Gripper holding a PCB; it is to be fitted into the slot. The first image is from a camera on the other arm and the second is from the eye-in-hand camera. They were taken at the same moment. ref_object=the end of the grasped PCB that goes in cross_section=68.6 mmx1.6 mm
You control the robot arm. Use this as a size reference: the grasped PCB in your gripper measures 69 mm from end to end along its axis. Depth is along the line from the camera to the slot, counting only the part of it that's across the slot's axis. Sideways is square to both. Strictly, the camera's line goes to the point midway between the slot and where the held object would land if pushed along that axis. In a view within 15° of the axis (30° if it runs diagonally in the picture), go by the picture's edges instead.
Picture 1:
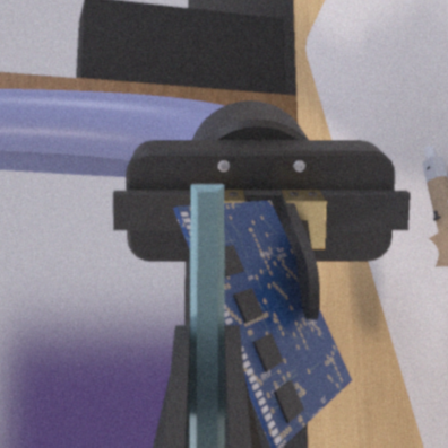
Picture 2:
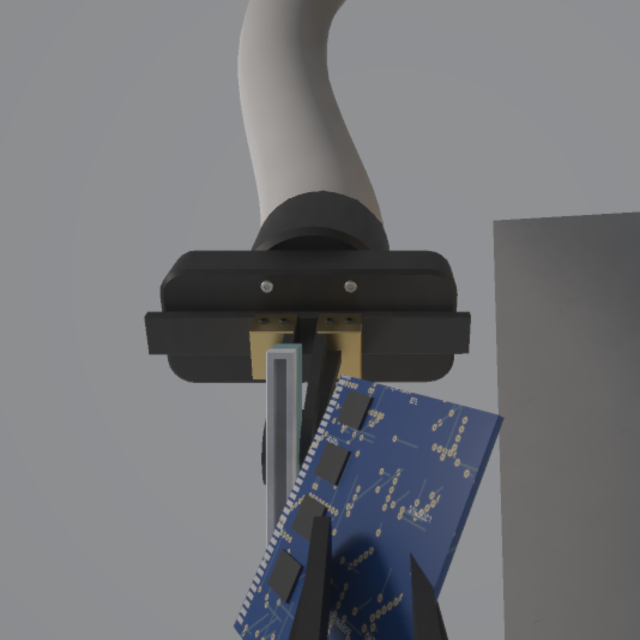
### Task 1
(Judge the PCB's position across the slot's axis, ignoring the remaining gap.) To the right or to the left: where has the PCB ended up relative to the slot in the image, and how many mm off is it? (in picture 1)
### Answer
To the right, 4.1 mm
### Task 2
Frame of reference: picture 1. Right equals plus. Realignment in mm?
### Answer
-4.1 mm
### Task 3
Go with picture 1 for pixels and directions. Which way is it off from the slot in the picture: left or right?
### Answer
Right
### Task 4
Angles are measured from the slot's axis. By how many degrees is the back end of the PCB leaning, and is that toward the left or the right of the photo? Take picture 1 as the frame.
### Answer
28°, toward the right.
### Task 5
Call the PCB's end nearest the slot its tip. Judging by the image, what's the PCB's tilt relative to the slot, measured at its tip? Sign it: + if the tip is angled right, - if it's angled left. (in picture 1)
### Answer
-28°
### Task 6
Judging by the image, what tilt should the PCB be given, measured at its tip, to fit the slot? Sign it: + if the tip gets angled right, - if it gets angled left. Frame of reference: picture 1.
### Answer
28°
